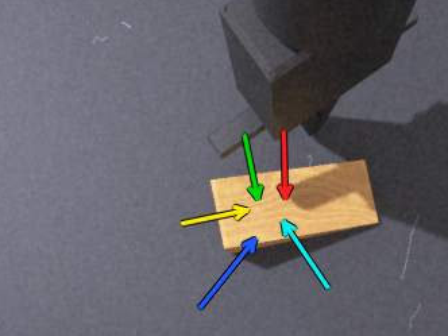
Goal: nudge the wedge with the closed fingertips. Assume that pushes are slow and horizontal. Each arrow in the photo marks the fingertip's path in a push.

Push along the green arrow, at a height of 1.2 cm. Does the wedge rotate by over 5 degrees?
Yes
